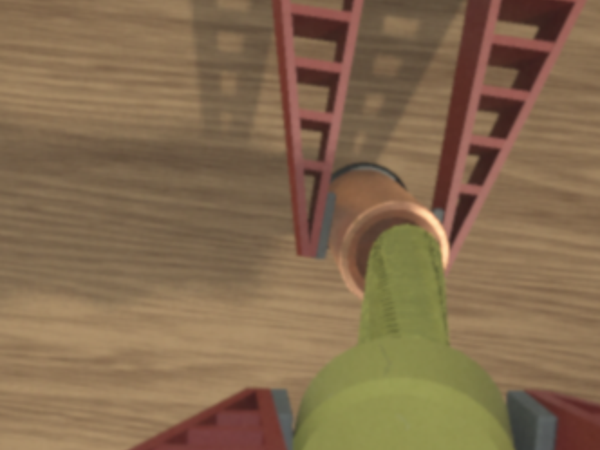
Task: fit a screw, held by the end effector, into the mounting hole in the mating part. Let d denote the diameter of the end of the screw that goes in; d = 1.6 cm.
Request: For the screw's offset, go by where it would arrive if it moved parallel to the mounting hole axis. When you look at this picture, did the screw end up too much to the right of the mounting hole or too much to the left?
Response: right
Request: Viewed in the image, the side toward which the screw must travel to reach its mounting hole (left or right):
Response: Left
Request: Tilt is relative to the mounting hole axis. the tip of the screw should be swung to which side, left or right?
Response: left
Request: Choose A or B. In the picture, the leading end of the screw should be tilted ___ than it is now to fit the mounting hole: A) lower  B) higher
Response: A
